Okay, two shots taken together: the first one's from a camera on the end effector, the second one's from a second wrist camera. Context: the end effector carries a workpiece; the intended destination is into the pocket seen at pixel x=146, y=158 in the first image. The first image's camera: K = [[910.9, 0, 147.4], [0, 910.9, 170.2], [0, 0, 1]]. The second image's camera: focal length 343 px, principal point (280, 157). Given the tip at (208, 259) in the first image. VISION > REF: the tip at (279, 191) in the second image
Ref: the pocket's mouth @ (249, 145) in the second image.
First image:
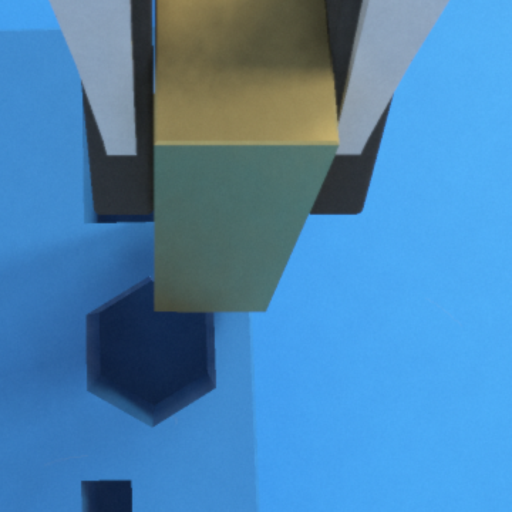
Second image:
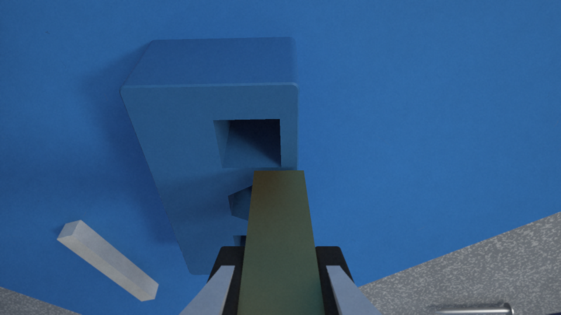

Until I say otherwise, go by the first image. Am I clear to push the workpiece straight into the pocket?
No. Tilt the workpiece's tail end 15 deg toward the bottom of the picture, pivoting on its tip. Move the workpiece 12 mm to the left and 20 mm toward the top of the picture. Then push it straight in.

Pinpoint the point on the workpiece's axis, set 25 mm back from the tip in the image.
(217, 210)

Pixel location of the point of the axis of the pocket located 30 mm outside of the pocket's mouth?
(142, 130)

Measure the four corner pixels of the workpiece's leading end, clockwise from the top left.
(154, 208), (260, 208), (265, 312), (154, 312)

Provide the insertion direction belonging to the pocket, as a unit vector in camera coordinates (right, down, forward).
[0.02, 0.14, 0.99]

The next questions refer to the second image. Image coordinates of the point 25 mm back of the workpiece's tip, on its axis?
(279, 229)

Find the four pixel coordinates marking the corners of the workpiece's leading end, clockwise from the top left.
(254, 170), (303, 169), (302, 210), (255, 210)

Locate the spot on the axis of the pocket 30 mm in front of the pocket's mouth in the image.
(242, 204)

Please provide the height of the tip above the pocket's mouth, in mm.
6

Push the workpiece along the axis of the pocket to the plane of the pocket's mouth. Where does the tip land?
(279, 180)

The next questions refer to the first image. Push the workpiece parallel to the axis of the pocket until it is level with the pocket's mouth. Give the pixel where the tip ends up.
(207, 260)

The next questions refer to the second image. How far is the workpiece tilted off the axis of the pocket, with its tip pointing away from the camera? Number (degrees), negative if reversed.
15

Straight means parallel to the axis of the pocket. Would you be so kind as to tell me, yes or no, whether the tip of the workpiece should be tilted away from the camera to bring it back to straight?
No
